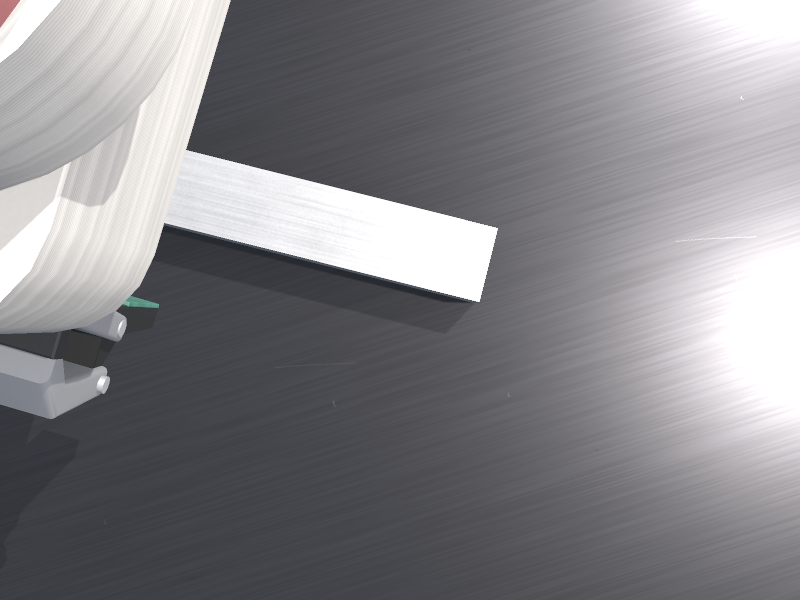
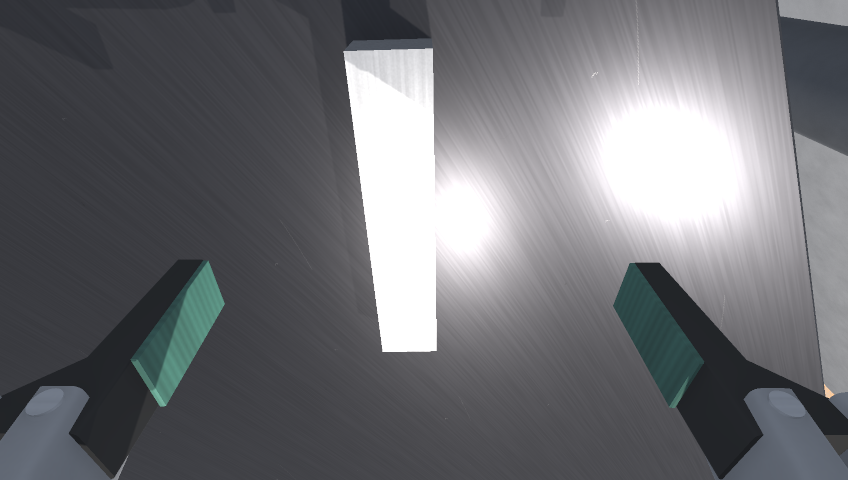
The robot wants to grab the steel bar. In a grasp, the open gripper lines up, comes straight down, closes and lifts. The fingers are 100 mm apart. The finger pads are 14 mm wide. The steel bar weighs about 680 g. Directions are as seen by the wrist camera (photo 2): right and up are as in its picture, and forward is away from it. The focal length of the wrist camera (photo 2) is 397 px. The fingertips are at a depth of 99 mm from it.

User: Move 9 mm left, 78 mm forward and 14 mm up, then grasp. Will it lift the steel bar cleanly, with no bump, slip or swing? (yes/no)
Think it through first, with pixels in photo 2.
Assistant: Open fingertips: [289, 232] and [514, 234]
Their height above the table: 13 mm
Way in: clear.
The fingers overlap it by 8 mm from their tips.
Width at the pads: 28 mm
Once gripped, the pads press on it head-on.
Weight: about 680 g
Center of mass: [402, 224], 3 mm horizontally from the middle of where it's gripped
The pads can hold that.
Answer: yes

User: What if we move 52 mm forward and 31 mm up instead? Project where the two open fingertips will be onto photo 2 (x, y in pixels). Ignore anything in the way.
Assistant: [289, 186] and [552, 188]

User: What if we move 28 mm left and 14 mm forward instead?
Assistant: [141, 277] and [497, 279]

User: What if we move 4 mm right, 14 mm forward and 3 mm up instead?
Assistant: [256, 265] and [609, 268]
